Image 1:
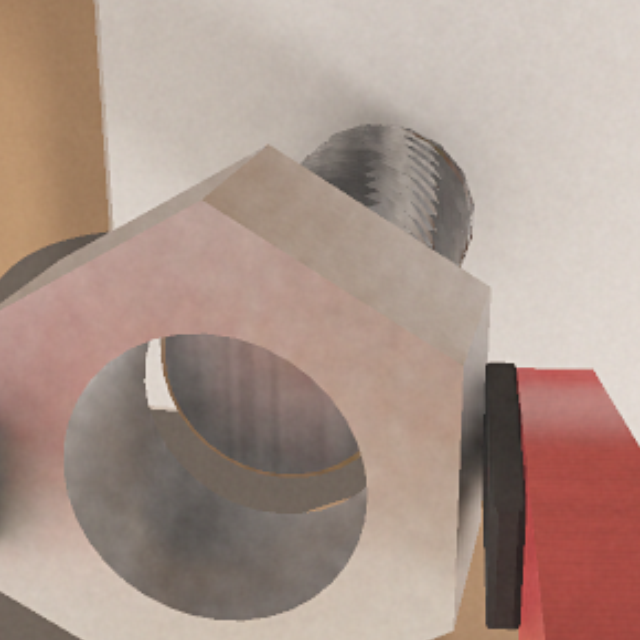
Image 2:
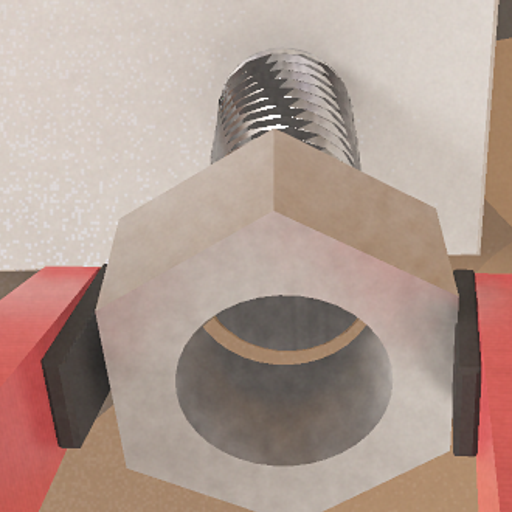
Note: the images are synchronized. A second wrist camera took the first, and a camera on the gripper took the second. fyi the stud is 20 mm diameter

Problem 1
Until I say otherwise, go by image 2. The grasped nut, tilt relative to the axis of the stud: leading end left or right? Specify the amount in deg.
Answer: 0°
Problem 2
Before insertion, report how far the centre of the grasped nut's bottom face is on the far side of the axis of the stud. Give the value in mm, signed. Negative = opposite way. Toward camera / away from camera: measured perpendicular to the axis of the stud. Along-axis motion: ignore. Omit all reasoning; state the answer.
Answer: -1.1
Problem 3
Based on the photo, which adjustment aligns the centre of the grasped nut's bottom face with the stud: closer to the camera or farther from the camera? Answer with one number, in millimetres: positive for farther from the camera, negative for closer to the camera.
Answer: 1.1
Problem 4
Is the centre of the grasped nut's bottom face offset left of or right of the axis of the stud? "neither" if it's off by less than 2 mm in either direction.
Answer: neither
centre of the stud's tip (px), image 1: (279,366)
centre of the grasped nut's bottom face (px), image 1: (275,391)
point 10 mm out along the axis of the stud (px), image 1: (246,413)
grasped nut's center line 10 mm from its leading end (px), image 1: (241,442)
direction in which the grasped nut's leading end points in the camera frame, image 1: [0.15, -0.42, 0.90]
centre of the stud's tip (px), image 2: (287,284)
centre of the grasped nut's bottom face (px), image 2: (284,288)
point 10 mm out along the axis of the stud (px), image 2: (288,336)
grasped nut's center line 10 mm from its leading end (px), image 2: (285,342)
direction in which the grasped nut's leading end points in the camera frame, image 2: [-0.10, -0.60, 0.79]
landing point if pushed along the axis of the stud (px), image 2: (284,275)
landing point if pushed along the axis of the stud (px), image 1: (283,379)
